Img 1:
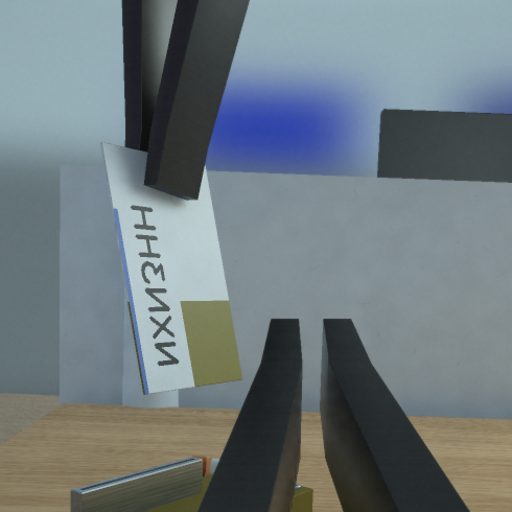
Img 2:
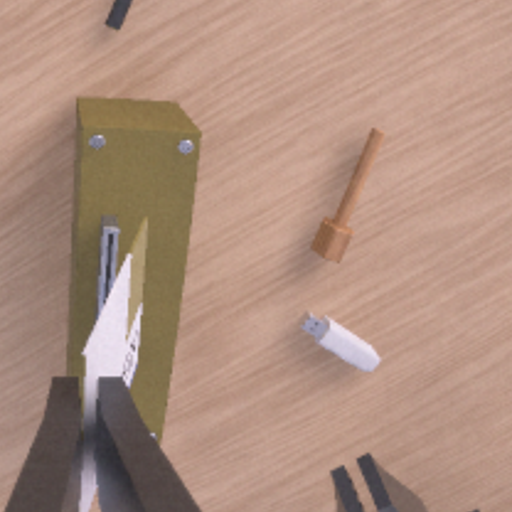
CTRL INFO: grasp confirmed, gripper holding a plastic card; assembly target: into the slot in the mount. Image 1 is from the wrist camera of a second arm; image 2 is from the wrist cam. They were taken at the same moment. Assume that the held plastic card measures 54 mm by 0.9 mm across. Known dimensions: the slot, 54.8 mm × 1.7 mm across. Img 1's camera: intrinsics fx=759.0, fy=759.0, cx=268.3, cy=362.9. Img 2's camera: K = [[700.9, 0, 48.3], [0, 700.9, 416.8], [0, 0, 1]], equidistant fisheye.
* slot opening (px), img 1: (142, 472)
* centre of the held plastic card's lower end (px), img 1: (197, 386)
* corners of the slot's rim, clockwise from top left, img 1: (80, 488), (191, 458), (194, 459), (84, 489)
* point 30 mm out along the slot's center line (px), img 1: (143, 389)
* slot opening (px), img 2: (106, 301)
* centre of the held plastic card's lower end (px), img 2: (141, 293)
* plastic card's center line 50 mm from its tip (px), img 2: (111, 374)
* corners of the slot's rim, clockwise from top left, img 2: (108, 235), (113, 235), (104, 361), (99, 361)
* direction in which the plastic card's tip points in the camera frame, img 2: [0.27, -0.57, 0.77]
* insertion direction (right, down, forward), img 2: [0.00, -0.60, 0.80]
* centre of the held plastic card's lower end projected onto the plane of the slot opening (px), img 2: (132, 256)
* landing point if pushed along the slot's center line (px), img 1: (195, 467)
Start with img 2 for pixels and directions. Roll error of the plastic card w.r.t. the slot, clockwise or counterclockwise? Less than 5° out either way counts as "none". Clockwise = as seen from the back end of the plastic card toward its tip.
none
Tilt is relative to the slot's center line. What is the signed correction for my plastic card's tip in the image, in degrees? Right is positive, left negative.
-15°
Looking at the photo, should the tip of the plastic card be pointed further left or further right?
It should be pointed further left.
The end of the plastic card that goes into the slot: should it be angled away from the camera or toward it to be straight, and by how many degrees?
Toward the camera, 4°
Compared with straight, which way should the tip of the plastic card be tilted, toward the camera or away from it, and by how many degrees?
Toward the camera, 4°
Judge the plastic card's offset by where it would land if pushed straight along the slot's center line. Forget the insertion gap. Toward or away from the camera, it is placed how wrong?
Too much toward the camera
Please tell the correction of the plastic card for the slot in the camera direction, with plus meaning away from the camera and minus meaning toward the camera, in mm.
+16.1 mm
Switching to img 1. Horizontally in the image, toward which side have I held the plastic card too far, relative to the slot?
The right.
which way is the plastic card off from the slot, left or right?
right
